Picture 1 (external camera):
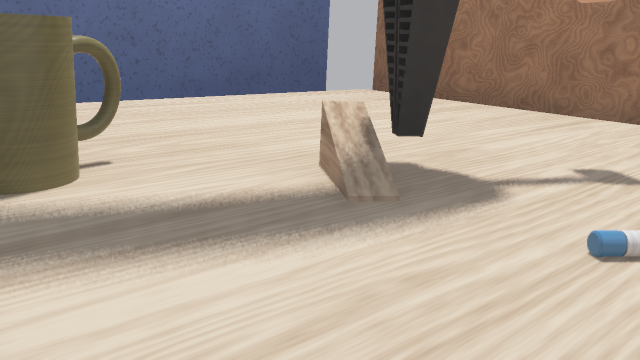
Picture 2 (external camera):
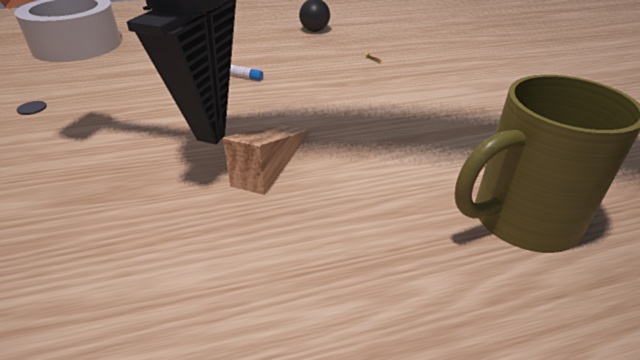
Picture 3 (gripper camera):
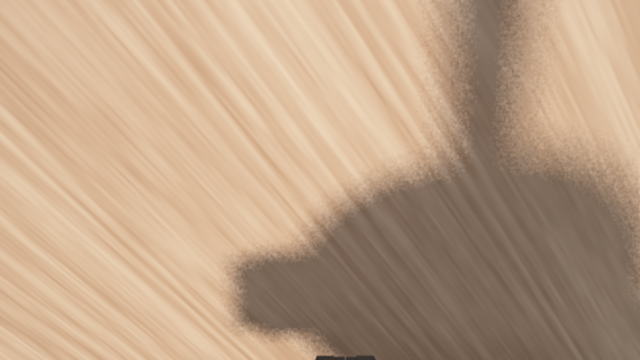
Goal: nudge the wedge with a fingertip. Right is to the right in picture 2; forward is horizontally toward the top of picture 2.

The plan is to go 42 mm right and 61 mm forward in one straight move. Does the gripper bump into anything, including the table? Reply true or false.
false
